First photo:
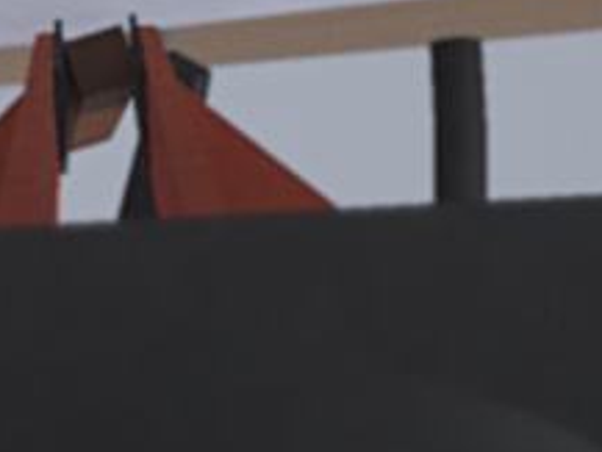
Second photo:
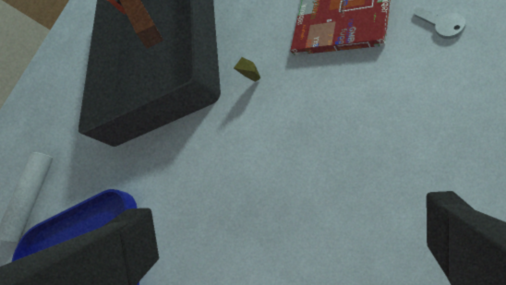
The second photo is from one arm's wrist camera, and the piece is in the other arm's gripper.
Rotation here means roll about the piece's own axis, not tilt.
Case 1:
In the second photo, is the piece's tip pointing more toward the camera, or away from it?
Toward
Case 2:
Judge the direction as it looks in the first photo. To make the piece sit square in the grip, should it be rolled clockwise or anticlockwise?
Clockwise
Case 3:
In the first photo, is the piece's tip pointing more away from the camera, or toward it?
Away
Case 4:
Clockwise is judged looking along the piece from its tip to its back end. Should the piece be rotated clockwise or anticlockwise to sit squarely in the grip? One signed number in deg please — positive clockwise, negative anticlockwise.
-15
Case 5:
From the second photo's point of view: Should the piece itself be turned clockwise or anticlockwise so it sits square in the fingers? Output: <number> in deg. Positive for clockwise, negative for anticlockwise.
-15
